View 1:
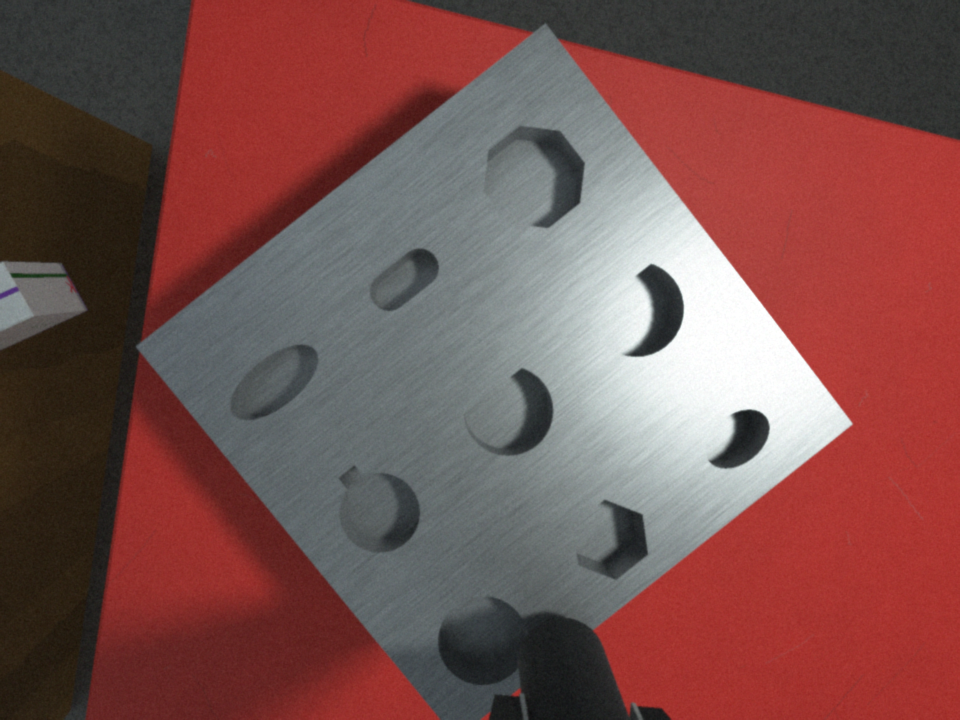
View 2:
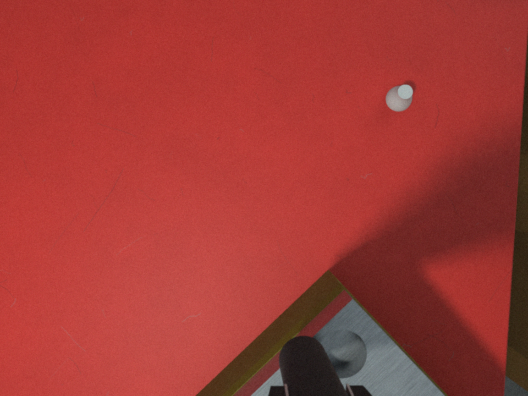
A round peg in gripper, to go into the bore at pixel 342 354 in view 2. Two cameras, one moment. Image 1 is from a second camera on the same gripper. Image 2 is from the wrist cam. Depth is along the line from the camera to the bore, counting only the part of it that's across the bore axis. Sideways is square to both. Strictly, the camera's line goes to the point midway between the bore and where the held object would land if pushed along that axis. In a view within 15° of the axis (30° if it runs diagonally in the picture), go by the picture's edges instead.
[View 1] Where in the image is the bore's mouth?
(483, 640)
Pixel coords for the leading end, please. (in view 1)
(561, 660)
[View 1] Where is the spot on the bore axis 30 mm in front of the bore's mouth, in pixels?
(485, 688)
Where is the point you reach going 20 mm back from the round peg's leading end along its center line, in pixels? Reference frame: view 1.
(569, 693)
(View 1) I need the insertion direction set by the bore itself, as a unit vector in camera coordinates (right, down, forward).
[-0.03, -0.03, 1.00]
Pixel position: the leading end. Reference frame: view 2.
(302, 359)
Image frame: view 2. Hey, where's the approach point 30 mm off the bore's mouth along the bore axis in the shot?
(356, 380)
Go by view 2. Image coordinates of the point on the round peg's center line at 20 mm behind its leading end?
(309, 377)
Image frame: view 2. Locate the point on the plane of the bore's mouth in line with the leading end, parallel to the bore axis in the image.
(301, 353)
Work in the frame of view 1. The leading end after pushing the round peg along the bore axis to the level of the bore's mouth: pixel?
(558, 649)
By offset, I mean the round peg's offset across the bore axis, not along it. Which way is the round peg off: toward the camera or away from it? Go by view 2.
Toward the camera, 10 mm.
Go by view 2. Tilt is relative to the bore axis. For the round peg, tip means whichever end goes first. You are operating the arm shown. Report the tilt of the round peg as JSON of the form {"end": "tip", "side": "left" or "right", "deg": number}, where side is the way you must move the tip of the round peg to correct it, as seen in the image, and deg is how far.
{"end": "tip", "side": "right", "deg": 2.0}
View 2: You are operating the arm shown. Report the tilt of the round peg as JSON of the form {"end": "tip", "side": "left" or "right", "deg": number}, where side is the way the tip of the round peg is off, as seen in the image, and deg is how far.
{"end": "tip", "side": "left", "deg": 2.0}
